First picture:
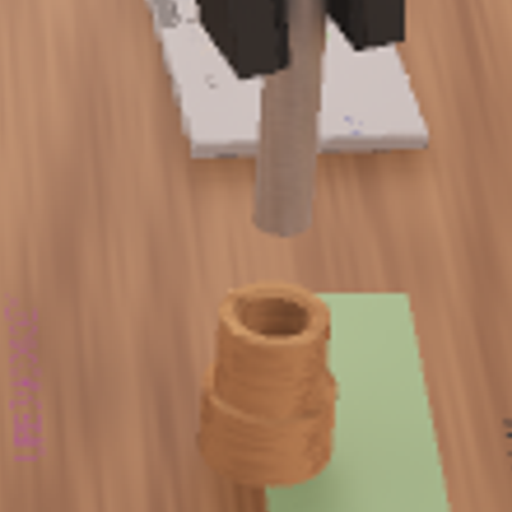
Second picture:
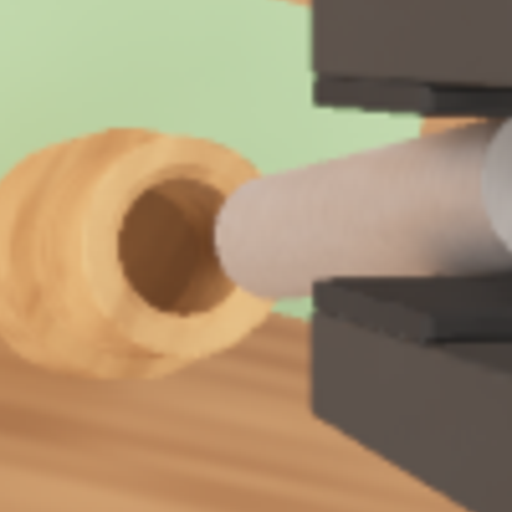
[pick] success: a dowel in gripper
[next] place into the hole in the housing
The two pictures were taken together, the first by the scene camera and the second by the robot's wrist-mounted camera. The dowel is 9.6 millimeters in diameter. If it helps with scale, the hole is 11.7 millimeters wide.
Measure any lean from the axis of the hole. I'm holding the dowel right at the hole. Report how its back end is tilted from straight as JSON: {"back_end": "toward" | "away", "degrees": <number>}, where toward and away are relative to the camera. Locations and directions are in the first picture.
{"back_end": "away", "degrees": 3}

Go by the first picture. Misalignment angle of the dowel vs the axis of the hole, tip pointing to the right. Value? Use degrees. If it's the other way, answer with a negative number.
0

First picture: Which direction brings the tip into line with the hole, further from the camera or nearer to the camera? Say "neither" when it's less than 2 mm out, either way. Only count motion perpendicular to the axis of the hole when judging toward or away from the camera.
neither
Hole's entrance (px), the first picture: (275, 312)
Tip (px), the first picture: (281, 220)
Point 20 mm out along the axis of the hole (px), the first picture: (282, 212)
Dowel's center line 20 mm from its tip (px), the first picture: (289, 115)
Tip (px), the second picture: (274, 238)
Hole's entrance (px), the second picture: (187, 246)
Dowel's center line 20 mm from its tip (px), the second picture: (373, 220)
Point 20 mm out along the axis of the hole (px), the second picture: (277, 235)
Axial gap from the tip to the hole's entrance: 0.019 m
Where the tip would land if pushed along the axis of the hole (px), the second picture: (191, 247)
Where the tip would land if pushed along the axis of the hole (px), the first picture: (274, 313)
